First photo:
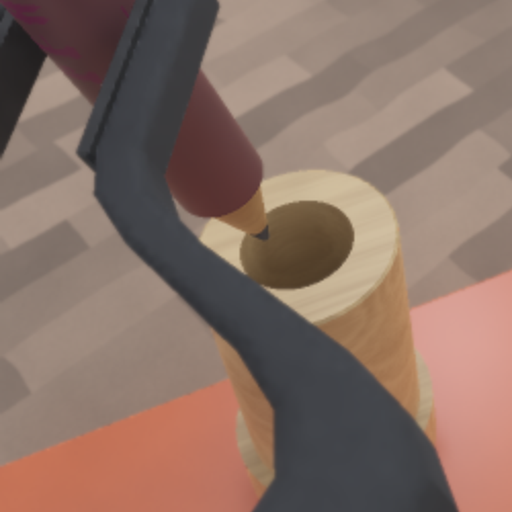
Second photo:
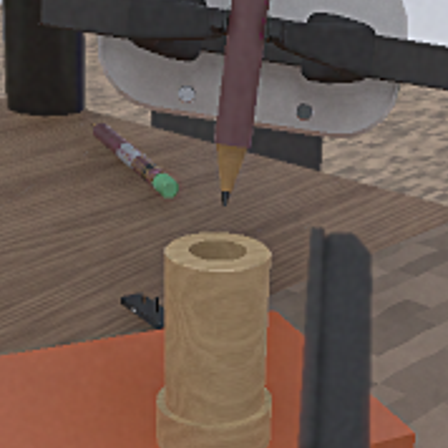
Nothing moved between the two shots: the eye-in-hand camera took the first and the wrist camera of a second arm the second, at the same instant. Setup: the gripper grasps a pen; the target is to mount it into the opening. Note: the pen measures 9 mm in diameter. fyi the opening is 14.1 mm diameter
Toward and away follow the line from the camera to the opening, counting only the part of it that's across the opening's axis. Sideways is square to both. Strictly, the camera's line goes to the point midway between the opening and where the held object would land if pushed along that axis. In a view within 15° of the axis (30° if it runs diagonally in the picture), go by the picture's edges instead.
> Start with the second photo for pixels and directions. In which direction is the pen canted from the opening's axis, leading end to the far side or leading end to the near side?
Near side

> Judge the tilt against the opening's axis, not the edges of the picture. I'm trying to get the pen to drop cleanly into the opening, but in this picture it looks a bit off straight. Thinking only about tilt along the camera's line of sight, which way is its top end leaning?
Away from the camera

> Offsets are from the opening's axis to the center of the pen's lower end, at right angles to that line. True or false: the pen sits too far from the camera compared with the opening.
True

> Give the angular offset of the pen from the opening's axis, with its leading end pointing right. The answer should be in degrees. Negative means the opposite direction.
-6

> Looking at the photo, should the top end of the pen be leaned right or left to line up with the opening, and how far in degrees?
Left, 6°
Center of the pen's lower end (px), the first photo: [265, 237]
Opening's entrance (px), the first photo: [297, 243]
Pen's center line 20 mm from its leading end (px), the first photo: [202, 156]
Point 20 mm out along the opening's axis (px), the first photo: [272, 137]
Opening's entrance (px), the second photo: [218, 250]
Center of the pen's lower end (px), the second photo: [224, 206]
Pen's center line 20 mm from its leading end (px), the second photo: [234, 124]
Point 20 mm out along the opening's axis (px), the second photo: [219, 171]
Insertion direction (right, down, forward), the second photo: [-0.08, 0.91, 0.40]
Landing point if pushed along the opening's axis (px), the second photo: [223, 241]
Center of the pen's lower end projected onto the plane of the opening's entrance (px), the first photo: [278, 283]

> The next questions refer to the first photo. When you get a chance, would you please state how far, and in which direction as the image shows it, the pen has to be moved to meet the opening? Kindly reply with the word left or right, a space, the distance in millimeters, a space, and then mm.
right 3.4 mm
